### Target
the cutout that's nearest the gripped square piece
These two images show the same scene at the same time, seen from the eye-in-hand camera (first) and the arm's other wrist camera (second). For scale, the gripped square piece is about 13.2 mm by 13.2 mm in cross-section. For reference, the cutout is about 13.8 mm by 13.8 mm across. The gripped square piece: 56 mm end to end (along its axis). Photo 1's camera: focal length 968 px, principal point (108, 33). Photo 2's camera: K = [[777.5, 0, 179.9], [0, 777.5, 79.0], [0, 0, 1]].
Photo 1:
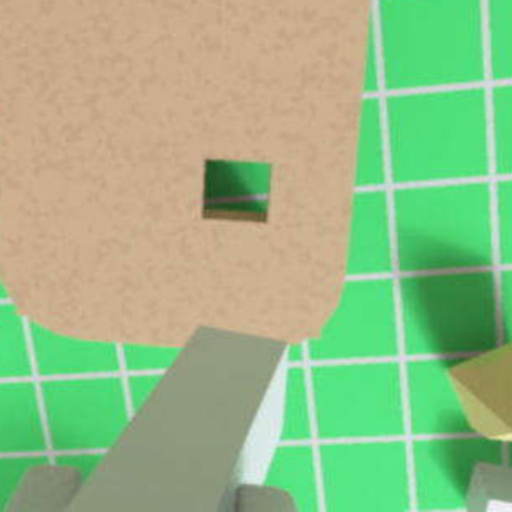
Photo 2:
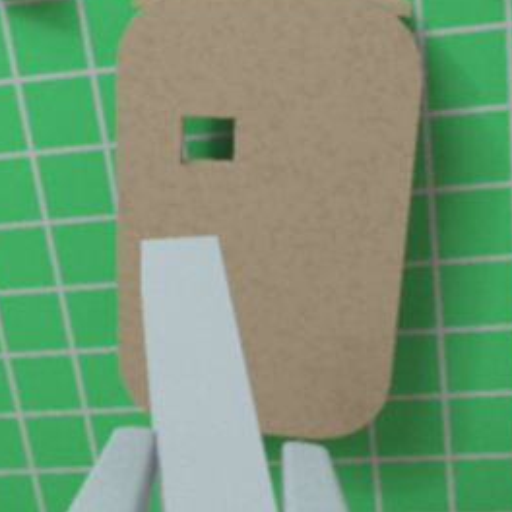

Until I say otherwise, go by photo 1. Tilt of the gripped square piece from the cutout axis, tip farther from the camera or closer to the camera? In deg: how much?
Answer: farther, 14 degrees
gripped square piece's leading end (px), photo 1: (240, 376)
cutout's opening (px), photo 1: (236, 191)
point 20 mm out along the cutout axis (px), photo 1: (237, 236)
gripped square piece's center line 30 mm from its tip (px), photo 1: (190, 472)
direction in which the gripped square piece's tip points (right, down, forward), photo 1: [0.33, -0.04, 0.94]
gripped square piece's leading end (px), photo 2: (178, 266)
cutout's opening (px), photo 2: (207, 141)
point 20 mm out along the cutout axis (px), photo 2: (200, 172)
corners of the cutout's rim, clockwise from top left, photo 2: (181, 114), (235, 117), (233, 168), (180, 165)
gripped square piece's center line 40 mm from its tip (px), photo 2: (208, 472)
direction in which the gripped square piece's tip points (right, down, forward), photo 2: [-0.10, -0.48, 0.87]
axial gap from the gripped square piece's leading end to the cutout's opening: 63 mm
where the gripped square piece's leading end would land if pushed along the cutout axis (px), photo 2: (207, 142)
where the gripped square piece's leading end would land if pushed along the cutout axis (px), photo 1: (236, 190)
